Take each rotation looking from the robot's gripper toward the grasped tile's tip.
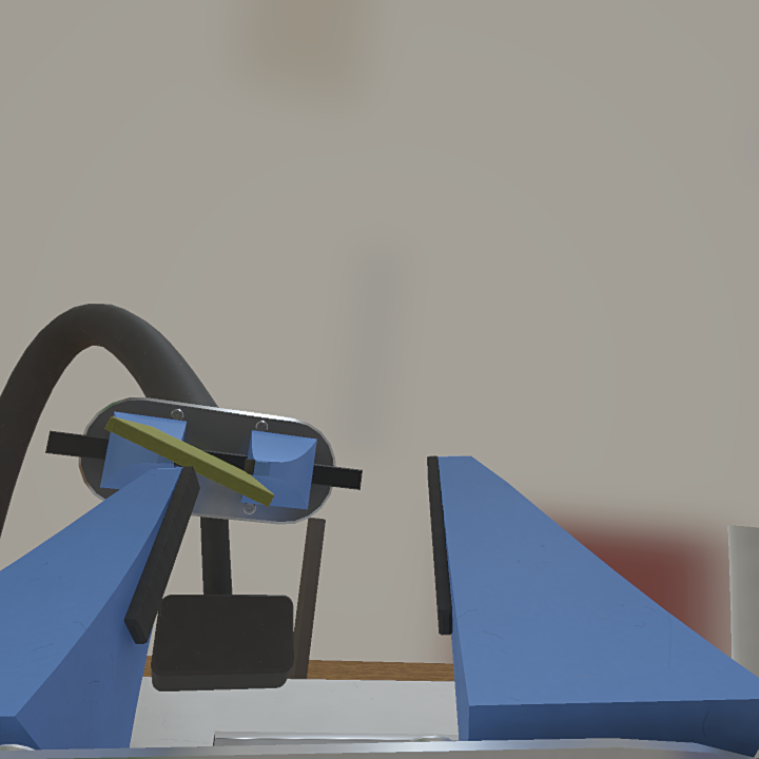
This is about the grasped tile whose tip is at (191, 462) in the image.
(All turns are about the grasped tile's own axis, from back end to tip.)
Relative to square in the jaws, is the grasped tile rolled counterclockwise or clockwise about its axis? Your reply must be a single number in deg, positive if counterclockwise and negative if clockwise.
19
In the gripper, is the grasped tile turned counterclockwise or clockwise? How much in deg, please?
Counterclockwise, 19 degrees
